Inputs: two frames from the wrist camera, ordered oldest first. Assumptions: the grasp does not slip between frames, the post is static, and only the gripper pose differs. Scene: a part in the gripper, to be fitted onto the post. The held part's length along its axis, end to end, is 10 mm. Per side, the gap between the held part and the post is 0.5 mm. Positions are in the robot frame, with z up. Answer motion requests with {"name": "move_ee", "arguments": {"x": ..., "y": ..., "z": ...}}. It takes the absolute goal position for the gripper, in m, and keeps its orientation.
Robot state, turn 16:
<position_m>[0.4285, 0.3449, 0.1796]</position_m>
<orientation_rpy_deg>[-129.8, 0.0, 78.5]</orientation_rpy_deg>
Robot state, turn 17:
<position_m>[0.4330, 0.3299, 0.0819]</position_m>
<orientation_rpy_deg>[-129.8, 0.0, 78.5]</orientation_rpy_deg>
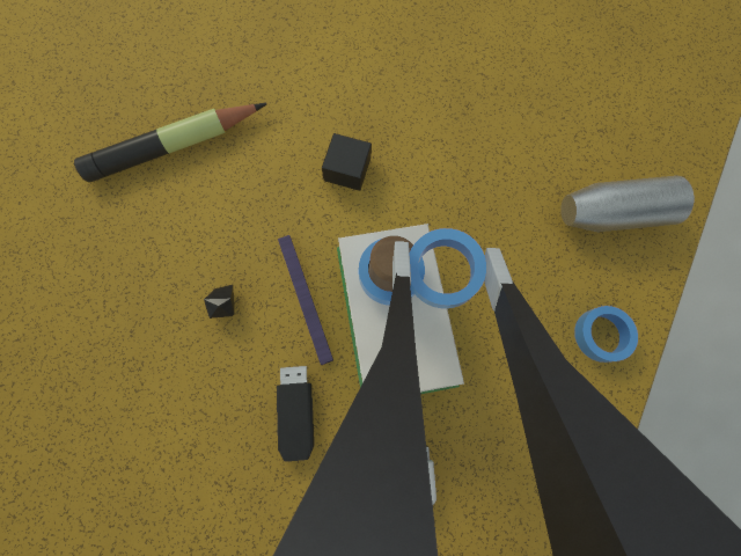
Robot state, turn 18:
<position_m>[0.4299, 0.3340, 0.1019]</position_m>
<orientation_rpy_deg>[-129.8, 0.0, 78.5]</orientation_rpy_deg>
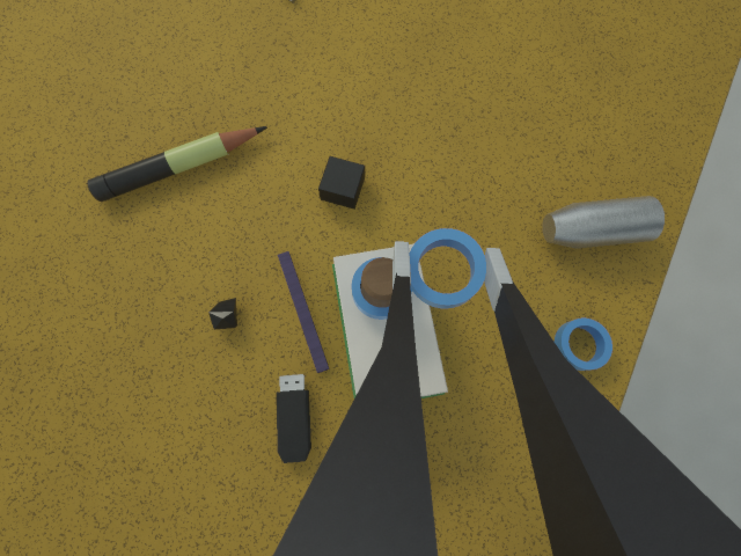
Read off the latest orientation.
[-129.8, 0.0, 78.5]
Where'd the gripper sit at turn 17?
[0.4330, 0.3299, 0.0819]
